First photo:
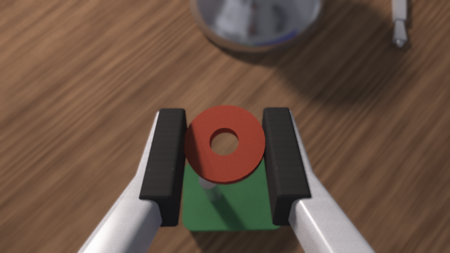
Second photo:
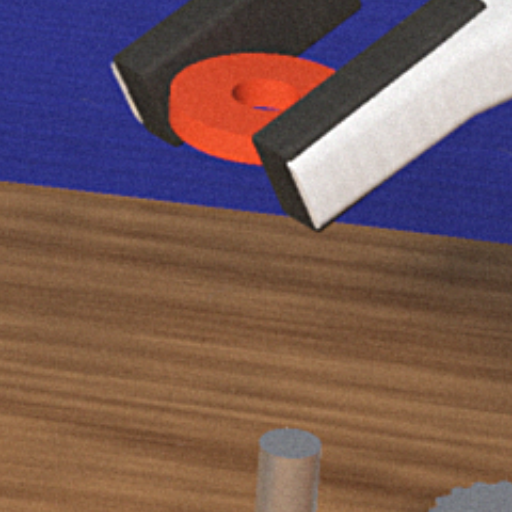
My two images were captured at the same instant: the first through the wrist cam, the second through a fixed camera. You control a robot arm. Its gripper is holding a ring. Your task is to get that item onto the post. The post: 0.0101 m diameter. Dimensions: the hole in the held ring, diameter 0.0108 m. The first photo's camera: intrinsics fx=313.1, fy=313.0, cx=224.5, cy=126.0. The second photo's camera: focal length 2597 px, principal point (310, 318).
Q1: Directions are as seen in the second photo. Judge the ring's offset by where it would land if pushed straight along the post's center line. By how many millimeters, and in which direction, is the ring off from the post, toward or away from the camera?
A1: 7.3 mm away from the camera

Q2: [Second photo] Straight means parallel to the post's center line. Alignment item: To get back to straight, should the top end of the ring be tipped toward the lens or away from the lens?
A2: The top end should be tipped 4.5° away from the lens.

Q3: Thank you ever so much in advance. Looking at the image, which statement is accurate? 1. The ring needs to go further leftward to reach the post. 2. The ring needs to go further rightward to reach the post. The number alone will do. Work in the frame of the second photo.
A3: 2
